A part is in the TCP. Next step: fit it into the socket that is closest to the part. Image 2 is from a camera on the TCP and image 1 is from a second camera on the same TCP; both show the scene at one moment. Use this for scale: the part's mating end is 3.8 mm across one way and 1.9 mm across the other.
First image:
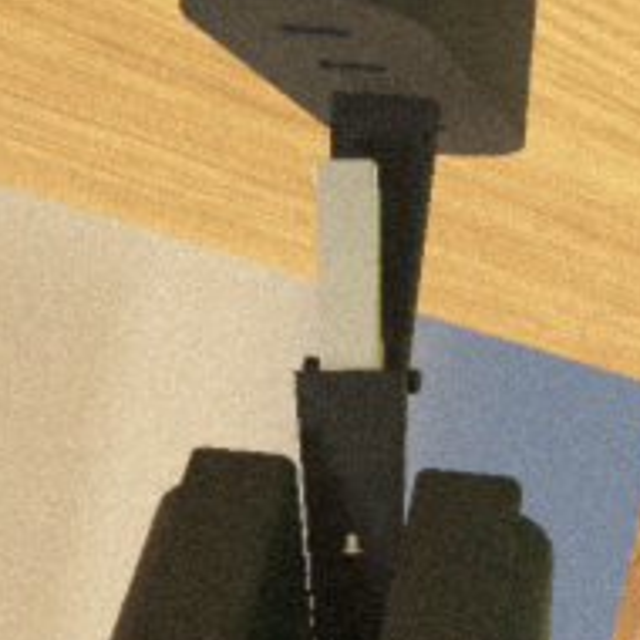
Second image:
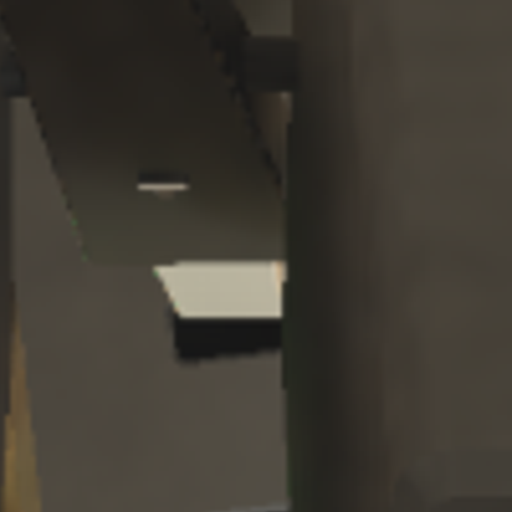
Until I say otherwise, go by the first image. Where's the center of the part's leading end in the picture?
(346, 163)
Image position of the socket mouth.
(353, 68)
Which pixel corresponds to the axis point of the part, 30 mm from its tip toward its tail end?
(357, 627)
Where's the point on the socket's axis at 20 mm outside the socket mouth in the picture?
(331, 384)
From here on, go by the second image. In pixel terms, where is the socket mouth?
(229, 324)
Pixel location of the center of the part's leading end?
(235, 291)
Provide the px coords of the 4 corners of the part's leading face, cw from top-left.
(179, 264), (291, 263), (291, 319), (178, 319)
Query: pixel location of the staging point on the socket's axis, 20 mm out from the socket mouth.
(245, 199)
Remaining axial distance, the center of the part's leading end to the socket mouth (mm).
6 mm
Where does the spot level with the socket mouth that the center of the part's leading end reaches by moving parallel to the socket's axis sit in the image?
(230, 324)
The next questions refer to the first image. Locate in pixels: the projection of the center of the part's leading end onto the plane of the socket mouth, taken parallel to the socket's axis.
(353, 68)
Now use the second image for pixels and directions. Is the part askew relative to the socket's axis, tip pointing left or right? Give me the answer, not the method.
Right
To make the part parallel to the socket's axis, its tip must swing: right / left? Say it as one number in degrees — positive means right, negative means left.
-6
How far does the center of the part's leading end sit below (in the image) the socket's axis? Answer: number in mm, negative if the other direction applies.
0
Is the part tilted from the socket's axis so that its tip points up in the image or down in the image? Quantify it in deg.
Up, 1°
